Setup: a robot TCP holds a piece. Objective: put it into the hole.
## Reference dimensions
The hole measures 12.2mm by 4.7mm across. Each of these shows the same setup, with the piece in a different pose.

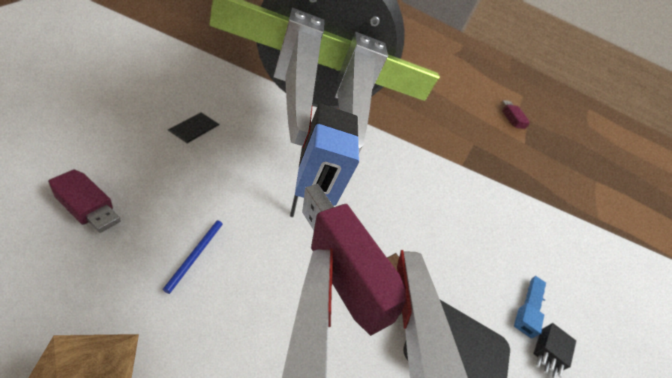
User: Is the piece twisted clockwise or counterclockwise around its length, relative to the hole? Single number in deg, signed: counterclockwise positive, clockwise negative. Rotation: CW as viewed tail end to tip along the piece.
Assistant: 12
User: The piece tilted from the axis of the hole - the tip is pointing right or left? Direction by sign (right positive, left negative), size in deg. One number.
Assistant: -32
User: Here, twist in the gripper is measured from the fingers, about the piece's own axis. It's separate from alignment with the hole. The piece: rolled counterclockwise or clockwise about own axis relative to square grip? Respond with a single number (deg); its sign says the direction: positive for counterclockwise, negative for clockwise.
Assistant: -9
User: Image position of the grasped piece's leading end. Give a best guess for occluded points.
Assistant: [309, 198]
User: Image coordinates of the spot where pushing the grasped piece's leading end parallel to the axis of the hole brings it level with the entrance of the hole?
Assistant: [312, 174]
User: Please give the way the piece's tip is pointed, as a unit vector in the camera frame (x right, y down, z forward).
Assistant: [-0.50, -0.68, 0.54]
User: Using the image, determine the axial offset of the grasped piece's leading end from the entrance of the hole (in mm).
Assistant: 11 mm

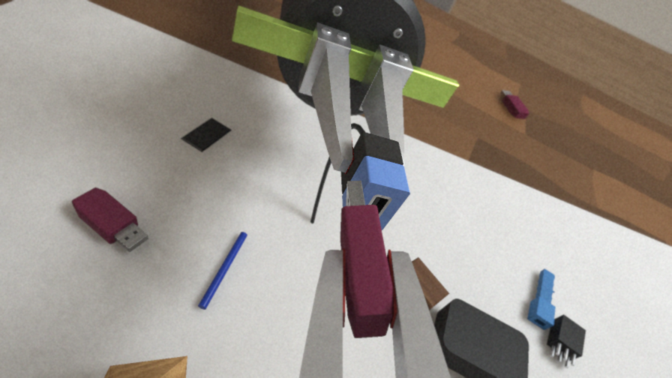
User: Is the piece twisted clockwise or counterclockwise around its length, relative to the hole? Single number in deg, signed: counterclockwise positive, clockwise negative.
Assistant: 20
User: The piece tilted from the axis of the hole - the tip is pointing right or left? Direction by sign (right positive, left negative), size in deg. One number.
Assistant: -3
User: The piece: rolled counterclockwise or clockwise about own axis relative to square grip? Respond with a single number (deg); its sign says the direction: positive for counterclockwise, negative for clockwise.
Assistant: 0
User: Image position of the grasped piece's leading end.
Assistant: [353, 192]
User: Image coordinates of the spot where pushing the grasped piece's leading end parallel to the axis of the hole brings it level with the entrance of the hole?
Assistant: [352, 186]
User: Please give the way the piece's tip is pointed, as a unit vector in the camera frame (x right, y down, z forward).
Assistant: [-0.07, -0.74, 0.66]
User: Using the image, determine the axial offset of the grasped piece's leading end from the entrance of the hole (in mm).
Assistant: 3 mm

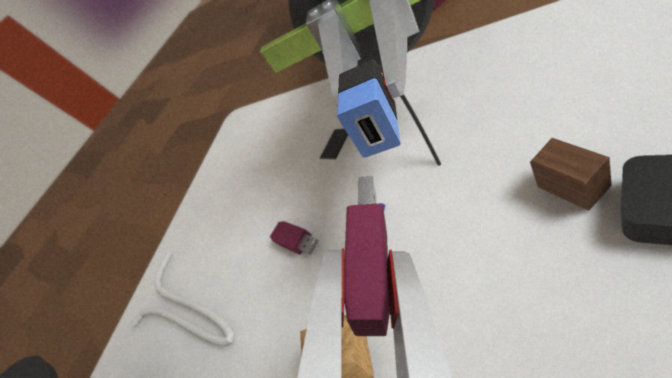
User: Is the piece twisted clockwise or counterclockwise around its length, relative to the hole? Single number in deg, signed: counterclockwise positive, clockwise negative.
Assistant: -17
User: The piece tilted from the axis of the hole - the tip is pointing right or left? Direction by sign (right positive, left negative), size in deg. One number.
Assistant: 2
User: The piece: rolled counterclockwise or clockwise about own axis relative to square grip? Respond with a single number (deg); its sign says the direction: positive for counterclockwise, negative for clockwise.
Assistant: 11
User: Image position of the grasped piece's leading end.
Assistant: [367, 187]
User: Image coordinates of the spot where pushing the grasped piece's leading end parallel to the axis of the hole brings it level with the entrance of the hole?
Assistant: [365, 132]
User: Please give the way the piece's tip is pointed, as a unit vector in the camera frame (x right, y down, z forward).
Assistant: [0.05, -0.81, 0.59]
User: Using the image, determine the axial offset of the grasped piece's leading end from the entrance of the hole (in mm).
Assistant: 27 mm

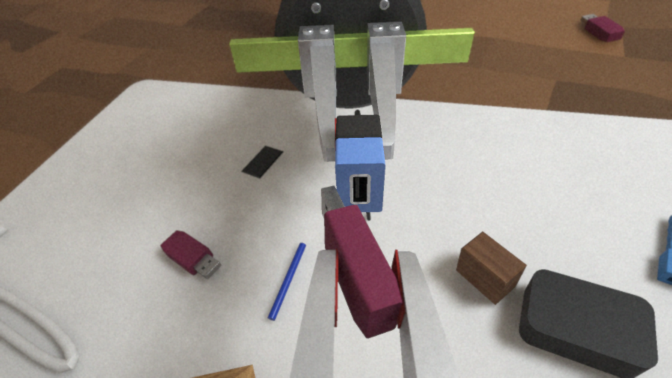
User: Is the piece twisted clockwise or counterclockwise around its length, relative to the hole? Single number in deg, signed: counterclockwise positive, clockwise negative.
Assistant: -3
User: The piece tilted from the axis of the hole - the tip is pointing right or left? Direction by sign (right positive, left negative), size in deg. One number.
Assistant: -20
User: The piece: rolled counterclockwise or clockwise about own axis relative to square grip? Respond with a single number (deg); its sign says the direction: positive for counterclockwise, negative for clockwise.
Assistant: 0
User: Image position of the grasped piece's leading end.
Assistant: [327, 199]
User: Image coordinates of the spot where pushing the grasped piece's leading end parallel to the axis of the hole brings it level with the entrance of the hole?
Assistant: [328, 188]
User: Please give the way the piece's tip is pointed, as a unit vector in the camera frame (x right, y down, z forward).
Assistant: [-0.33, -0.66, 0.67]
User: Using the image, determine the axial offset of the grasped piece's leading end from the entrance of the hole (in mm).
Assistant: 5 mm

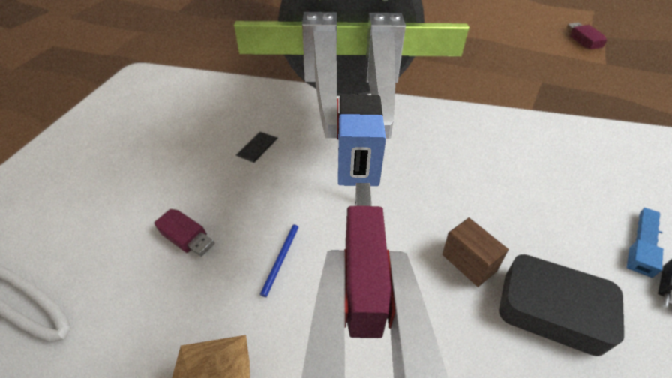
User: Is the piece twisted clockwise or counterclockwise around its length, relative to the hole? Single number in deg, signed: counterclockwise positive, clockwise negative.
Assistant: 0
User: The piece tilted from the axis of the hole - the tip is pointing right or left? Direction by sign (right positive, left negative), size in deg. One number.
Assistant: 0
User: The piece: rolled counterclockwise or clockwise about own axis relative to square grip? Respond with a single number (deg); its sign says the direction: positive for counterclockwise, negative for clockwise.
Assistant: 0
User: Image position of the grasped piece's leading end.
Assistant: [361, 195]
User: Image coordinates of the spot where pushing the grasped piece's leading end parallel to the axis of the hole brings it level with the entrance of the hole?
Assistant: [360, 163]
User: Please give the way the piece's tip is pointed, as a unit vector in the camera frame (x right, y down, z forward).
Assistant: [0.02, -0.71, 0.70]
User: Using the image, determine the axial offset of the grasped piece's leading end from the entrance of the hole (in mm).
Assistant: 16 mm

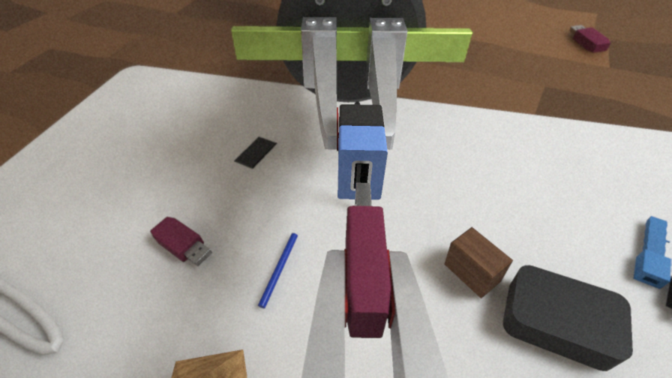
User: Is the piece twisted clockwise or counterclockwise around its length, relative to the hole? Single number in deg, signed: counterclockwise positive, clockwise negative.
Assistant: 0
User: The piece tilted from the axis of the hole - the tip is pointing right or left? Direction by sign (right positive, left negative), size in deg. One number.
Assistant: 0
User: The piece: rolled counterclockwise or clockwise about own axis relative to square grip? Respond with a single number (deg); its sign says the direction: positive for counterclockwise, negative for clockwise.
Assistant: 0
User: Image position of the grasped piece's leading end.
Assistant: [362, 195]
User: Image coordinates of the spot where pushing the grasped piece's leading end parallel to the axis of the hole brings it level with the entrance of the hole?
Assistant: [361, 176]
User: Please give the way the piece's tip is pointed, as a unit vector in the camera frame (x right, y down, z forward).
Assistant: [0.02, -0.72, 0.70]
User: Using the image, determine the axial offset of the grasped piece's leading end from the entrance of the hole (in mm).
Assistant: 9 mm

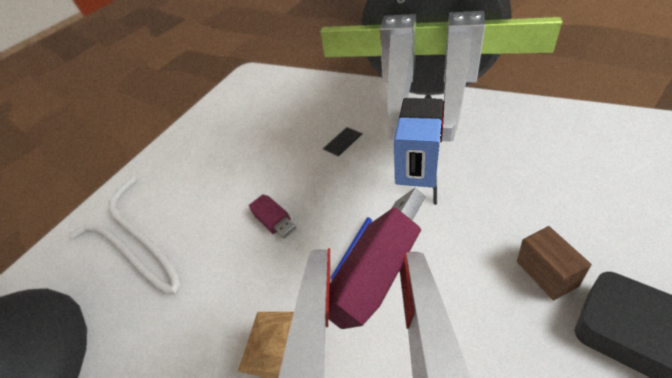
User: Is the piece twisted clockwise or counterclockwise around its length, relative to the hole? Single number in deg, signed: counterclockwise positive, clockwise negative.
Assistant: -35
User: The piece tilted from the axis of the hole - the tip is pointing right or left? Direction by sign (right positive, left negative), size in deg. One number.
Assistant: 17
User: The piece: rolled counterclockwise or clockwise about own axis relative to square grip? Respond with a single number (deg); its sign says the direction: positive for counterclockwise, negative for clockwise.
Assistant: -24
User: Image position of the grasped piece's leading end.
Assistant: [410, 198]
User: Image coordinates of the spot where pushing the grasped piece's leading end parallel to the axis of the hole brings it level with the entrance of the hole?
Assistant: [418, 148]
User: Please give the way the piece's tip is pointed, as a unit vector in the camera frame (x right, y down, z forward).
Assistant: [0.52, -0.67, 0.53]
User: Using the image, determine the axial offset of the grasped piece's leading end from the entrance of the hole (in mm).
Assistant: 25 mm

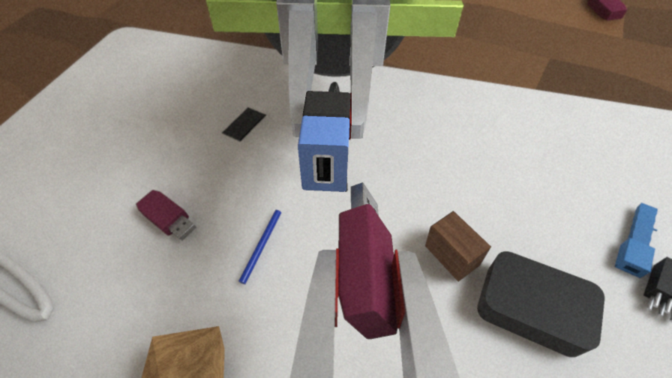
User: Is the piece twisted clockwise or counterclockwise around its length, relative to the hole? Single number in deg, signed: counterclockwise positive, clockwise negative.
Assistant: 29
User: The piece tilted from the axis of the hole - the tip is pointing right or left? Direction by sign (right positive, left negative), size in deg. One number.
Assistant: -2
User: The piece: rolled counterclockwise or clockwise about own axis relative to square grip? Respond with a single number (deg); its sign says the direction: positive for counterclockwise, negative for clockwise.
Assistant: 29
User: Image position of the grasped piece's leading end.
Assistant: [364, 195]
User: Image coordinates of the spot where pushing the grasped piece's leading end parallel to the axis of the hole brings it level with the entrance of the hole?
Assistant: [364, 177]
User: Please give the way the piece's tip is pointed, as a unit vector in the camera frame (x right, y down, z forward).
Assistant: [0.02, -0.72, 0.70]
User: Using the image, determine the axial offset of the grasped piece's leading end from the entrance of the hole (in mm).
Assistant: 8 mm
